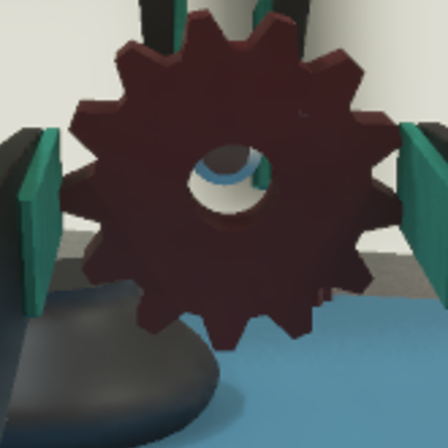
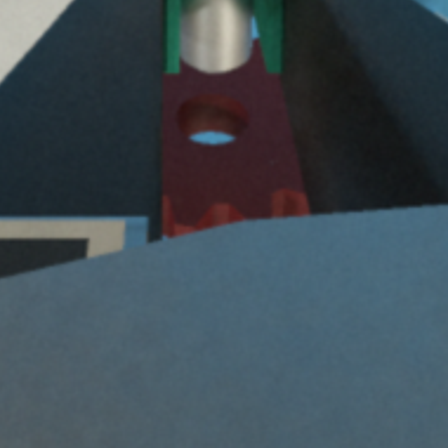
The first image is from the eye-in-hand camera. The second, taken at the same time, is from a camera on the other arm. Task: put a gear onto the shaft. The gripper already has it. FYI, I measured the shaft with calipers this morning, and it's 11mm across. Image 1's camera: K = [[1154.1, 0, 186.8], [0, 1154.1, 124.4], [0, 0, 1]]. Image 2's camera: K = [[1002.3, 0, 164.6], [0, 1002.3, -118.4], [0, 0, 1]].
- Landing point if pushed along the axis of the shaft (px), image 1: (224, 152)
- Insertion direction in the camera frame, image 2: [-0.01, -0.88, -0.47]
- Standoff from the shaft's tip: 11 mm
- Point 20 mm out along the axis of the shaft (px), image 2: (212, 159)
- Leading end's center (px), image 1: (229, 172)
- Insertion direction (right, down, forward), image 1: [-0.03, -0.21, 0.98]
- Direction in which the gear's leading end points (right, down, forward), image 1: [-0.03, -0.21, 0.98]
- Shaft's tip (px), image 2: (214, 58)
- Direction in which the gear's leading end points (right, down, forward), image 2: [-0.01, -0.88, -0.47]
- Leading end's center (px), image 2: (212, 117)
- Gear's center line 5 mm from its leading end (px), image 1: (231, 182)
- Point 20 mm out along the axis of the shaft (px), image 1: (234, 189)
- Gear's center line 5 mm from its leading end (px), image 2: (211, 142)
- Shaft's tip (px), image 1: (225, 152)
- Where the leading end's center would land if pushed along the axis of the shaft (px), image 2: (213, 58)
